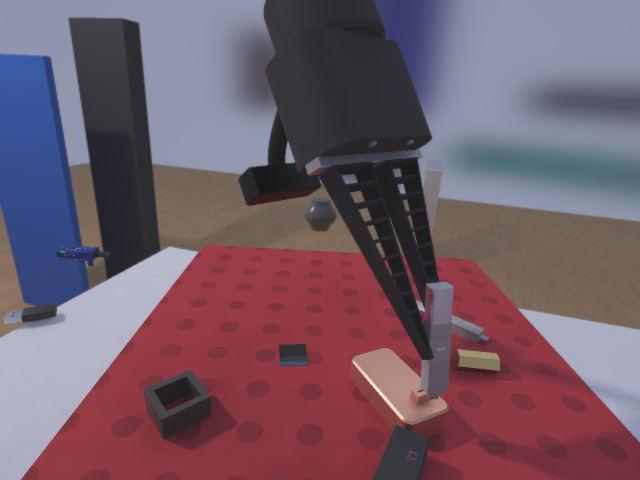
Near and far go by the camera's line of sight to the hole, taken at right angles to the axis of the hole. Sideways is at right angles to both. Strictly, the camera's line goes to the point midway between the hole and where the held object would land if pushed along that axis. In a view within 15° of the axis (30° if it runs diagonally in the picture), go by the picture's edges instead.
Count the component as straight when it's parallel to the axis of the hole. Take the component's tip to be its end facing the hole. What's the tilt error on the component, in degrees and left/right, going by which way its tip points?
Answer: 7° right
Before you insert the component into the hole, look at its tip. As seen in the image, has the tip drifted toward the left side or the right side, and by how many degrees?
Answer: The right side, 7 degrees
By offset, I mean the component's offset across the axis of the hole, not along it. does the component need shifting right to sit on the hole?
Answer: no
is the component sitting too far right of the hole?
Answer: yes
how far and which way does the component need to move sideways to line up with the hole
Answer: 7 mm left
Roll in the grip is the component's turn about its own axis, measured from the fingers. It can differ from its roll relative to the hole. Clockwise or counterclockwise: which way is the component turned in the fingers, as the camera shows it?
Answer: clockwise
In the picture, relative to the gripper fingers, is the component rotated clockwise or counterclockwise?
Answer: It's rotated clockwise.
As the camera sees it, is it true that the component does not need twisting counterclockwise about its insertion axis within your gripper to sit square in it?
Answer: No
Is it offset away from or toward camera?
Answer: Toward
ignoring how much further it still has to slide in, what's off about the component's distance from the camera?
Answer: it's too close
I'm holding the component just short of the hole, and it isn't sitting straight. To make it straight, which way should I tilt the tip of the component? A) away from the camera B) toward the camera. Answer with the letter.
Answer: A
